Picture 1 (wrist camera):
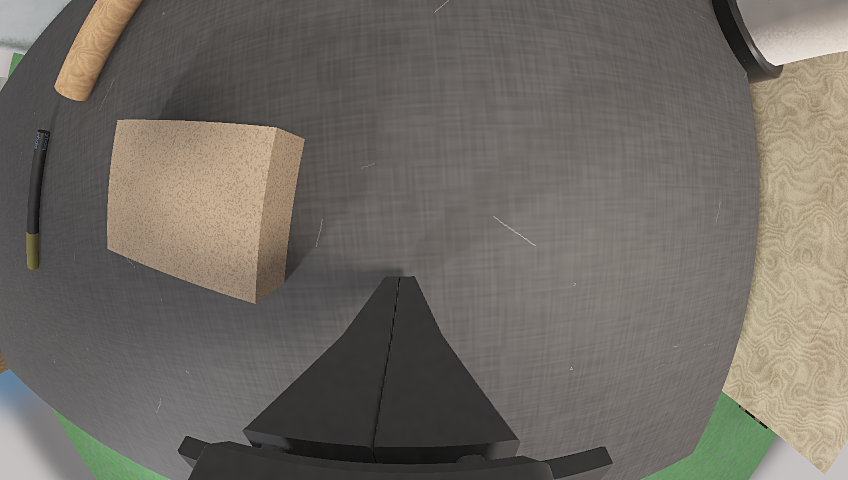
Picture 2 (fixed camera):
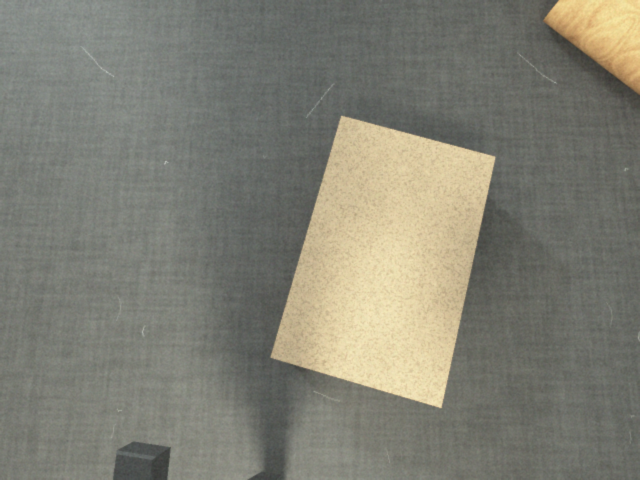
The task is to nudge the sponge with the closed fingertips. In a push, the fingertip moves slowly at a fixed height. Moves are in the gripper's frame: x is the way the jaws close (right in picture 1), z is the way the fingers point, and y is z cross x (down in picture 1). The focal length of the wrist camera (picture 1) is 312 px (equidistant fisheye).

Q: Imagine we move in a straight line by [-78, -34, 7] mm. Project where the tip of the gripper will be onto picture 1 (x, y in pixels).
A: [237, 213]

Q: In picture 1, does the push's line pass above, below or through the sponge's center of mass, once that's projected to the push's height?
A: Through it

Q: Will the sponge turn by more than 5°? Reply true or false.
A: false

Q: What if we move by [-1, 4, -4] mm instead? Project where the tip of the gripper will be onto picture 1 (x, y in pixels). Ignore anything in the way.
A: [397, 295]
